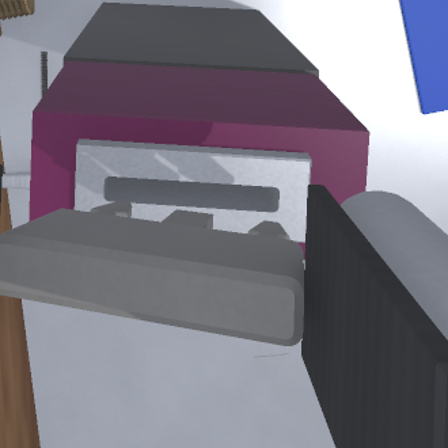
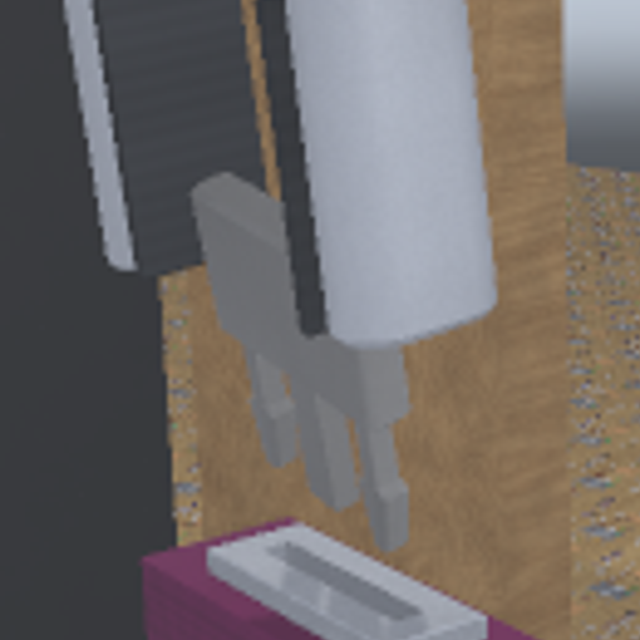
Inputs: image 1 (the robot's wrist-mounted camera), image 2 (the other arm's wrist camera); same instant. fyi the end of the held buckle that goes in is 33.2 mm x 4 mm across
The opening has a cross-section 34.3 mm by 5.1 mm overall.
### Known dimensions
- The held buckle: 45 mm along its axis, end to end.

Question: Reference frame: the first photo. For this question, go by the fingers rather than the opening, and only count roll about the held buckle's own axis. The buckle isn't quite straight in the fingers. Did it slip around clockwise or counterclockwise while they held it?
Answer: It slipped around clockwise, 2 degrees.

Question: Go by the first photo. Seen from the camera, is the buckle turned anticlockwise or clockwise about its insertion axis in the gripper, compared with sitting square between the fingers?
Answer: Clockwise

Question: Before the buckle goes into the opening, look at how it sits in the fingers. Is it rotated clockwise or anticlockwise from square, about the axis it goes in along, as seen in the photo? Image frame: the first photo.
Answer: It's rotated clockwise from square.

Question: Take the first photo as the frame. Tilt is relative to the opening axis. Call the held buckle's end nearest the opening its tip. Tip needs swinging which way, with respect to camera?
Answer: Toward the camera.

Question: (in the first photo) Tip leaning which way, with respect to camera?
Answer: Away from the camera.

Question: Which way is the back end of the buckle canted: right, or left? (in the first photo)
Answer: It's canted left.

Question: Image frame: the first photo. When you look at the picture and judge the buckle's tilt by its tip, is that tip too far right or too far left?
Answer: The tip is too far right.
